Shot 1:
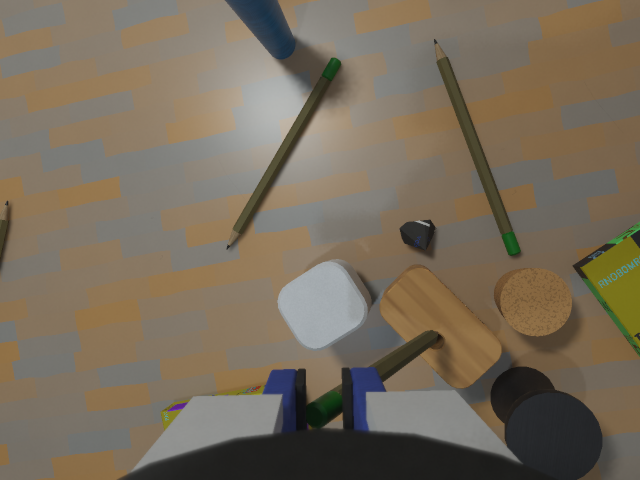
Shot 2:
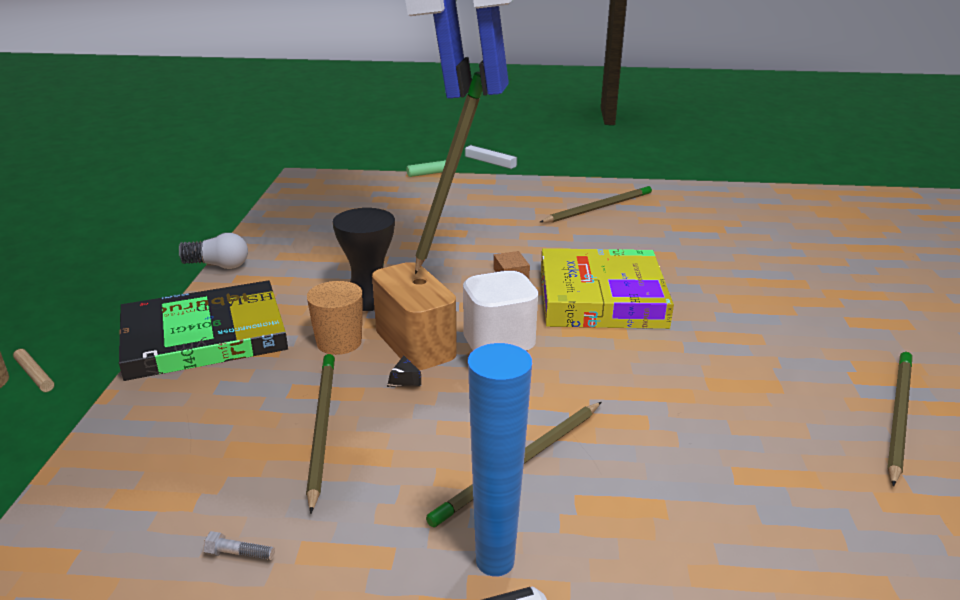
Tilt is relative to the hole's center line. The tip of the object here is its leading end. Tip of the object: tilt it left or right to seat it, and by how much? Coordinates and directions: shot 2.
Right by 17°

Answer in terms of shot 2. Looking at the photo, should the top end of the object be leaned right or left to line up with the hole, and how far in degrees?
Left, 17°

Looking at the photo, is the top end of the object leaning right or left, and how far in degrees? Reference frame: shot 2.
Right, 17°

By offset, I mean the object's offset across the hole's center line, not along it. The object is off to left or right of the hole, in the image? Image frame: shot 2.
Left

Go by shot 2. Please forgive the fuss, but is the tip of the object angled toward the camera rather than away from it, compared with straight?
No

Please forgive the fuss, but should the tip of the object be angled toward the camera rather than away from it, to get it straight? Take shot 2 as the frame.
Yes

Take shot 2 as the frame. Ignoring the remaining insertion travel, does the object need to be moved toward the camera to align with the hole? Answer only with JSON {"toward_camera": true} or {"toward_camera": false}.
{"toward_camera": false}
